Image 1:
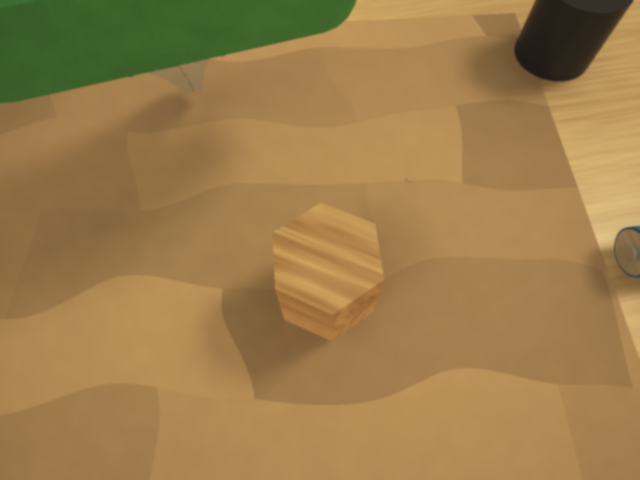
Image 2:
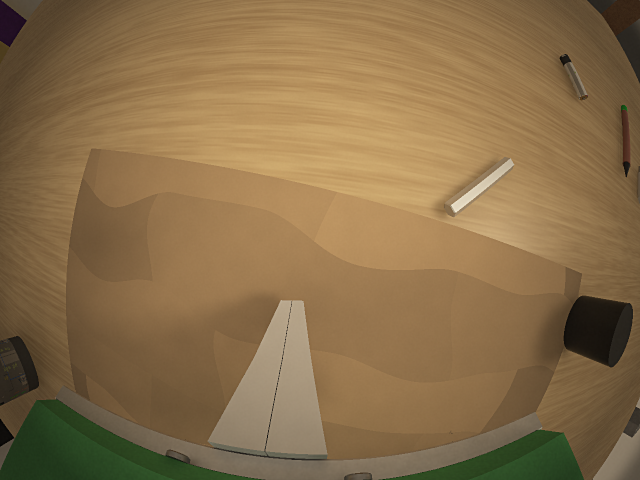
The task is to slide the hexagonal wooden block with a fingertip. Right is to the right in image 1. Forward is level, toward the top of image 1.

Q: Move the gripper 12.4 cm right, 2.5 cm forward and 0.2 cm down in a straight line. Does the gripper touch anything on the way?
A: No
